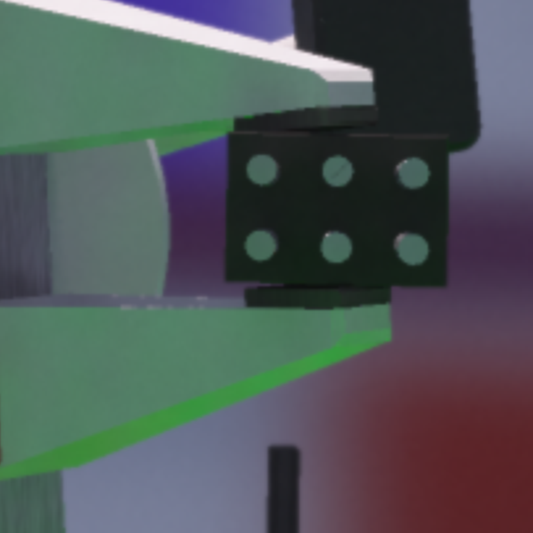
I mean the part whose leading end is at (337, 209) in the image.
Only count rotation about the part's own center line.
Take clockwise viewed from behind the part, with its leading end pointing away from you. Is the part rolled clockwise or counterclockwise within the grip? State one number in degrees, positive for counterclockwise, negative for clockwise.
+5.0

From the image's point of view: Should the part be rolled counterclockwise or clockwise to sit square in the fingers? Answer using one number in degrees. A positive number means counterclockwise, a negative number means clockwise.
+5.0

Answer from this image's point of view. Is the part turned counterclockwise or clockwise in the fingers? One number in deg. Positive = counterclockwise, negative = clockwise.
-5.0

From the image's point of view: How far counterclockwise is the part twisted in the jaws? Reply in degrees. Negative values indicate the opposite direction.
-5.0
